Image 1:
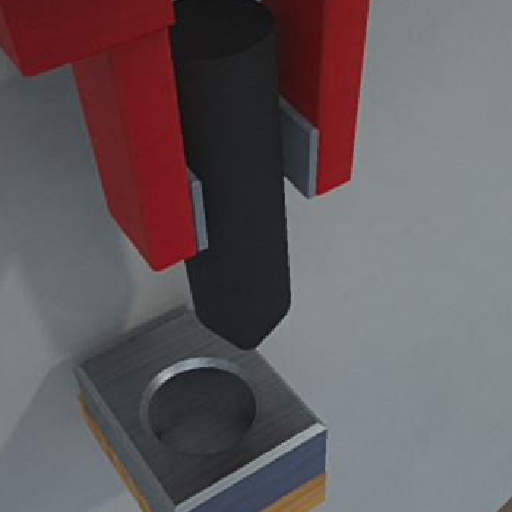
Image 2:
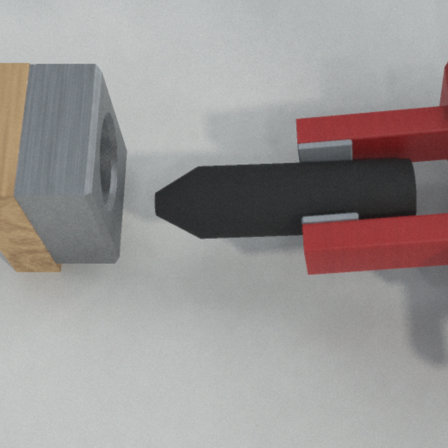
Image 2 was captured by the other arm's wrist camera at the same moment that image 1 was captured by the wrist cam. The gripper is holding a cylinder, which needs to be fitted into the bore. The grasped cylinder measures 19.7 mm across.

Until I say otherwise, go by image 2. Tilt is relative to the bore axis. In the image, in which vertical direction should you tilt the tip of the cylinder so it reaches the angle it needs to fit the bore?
Up
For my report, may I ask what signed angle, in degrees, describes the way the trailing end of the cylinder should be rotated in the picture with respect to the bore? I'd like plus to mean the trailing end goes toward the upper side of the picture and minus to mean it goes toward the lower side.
-2°
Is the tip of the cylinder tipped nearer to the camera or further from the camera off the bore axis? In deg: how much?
1° nearer
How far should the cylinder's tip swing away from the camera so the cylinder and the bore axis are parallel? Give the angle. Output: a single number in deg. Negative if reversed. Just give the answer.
1
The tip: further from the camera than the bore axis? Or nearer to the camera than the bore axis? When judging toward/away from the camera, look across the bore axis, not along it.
Nearer
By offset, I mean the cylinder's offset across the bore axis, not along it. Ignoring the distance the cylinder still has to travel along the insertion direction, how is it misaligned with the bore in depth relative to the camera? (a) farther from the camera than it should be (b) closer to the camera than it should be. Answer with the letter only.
b
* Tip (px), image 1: (247, 339)
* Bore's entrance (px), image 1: (201, 404)
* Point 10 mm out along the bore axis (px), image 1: (196, 376)
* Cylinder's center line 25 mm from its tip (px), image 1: (236, 252)
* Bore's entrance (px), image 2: (109, 161)
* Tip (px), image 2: (155, 204)
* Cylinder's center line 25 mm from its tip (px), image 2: (248, 200)
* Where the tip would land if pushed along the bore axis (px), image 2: (105, 204)
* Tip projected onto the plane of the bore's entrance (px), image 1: (250, 379)
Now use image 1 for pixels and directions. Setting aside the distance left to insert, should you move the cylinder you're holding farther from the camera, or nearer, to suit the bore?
Nearer
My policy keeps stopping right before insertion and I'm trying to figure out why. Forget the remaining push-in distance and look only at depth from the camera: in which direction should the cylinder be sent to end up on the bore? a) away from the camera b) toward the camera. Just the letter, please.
b
